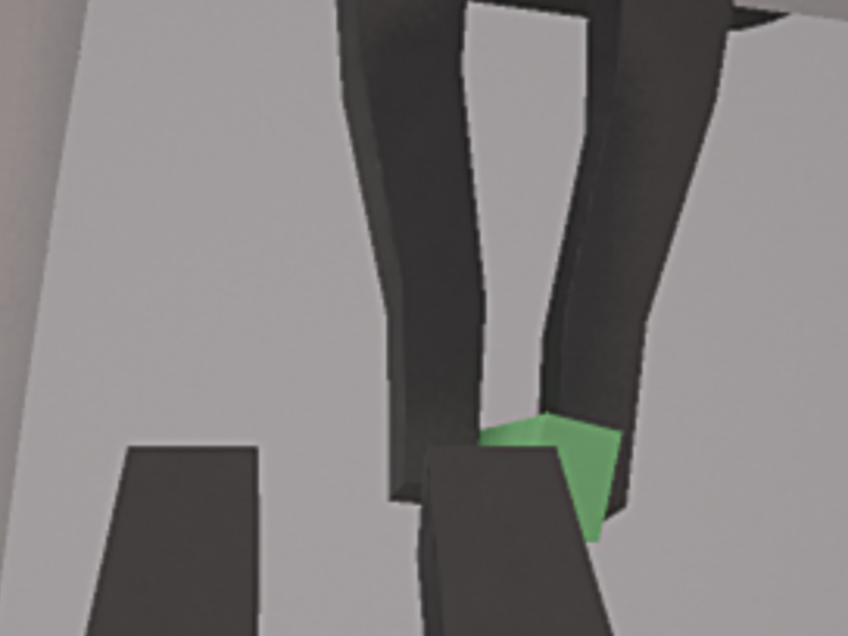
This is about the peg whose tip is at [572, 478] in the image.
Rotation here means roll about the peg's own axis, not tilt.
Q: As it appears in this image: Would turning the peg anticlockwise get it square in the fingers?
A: Yes
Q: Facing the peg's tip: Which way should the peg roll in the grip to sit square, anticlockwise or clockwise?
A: Anticlockwise
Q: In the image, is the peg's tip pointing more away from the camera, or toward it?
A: Toward
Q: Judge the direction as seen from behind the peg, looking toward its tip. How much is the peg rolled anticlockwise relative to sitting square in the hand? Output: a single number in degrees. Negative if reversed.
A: +7
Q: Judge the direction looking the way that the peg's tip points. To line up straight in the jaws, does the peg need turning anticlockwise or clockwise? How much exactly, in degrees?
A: 7° clockwise
